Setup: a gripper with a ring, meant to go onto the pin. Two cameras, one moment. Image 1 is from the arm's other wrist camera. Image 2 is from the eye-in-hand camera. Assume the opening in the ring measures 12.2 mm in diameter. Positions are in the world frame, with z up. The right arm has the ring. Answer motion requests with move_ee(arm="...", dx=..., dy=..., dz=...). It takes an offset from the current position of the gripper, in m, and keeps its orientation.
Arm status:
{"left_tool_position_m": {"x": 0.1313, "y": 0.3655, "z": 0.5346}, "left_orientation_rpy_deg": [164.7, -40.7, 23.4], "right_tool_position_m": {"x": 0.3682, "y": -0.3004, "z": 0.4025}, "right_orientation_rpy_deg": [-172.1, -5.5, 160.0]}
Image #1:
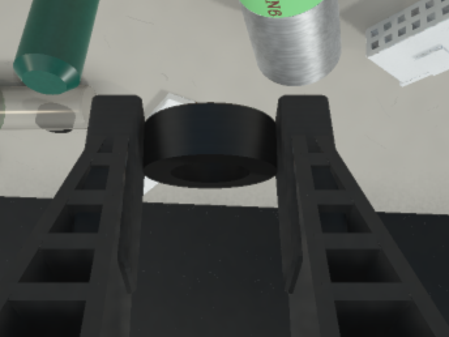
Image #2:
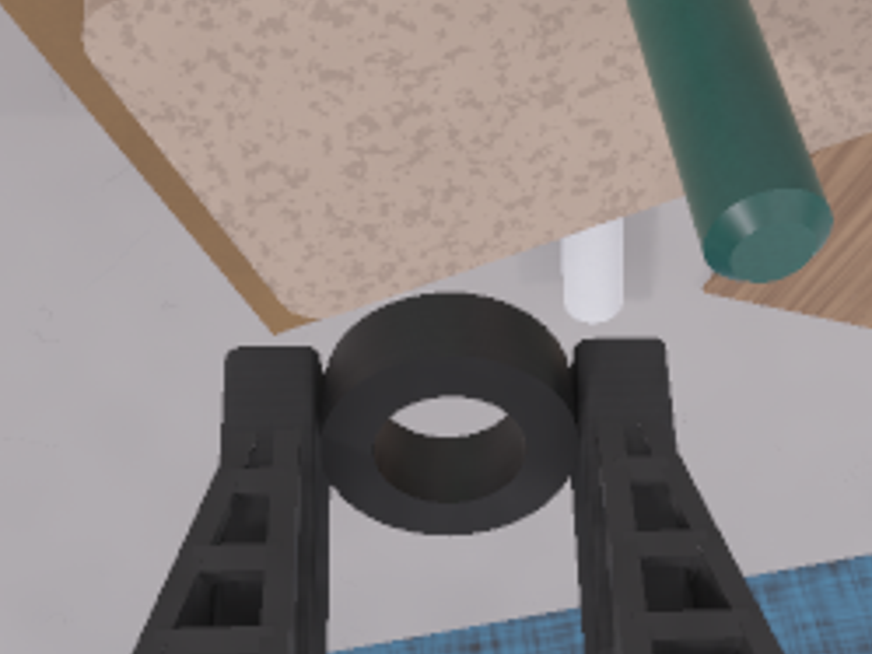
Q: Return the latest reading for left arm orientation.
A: [164.7, -40.7, 23.4]
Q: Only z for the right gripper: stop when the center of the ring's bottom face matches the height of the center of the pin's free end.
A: move_ee(arm="right", dx=0.0000, dy=0.0000, dz=-0.0077)
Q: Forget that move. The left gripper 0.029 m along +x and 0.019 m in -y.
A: move_ee(arm="left", dx=0.0290, dy=-0.0190, dz=0.0000)
